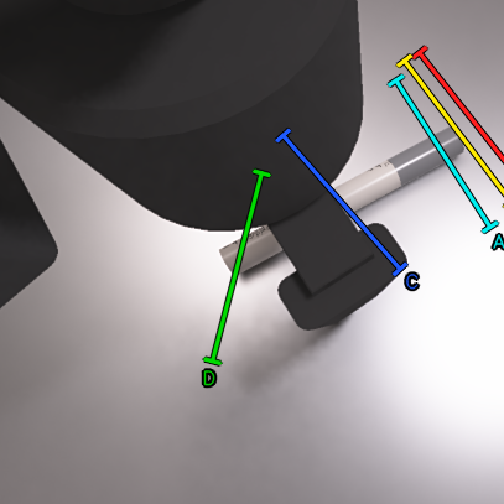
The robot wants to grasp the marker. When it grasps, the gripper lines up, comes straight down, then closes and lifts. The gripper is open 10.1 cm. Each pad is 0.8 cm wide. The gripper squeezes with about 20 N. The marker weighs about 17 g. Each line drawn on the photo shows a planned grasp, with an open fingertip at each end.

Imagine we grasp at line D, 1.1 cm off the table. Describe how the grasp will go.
It slips out of the fingers as they lift.
